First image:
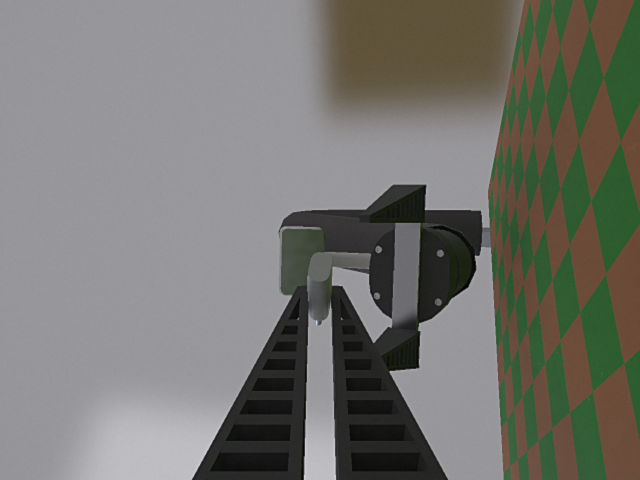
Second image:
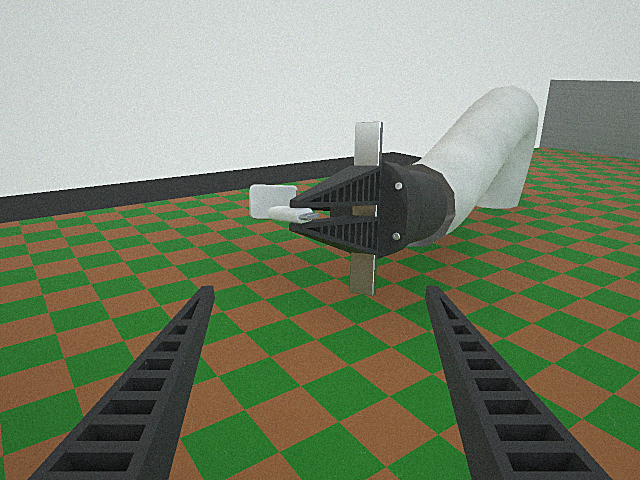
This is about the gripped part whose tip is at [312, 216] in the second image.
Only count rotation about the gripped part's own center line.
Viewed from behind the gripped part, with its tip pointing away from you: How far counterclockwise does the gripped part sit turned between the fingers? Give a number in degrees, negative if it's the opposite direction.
-11
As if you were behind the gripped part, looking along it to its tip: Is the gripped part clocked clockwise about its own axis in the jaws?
yes
